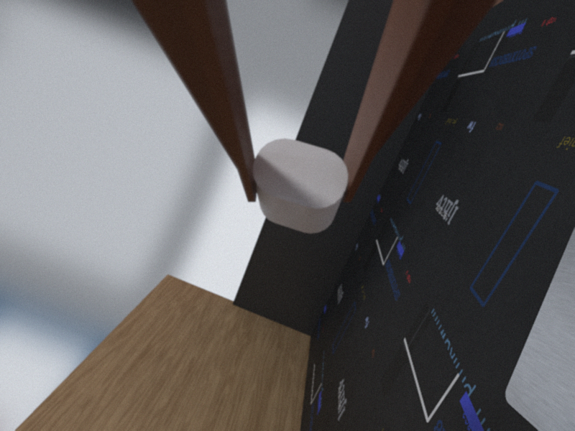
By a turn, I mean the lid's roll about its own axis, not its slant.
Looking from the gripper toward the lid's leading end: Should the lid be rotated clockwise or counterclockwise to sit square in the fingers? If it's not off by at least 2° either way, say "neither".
counterclockwise
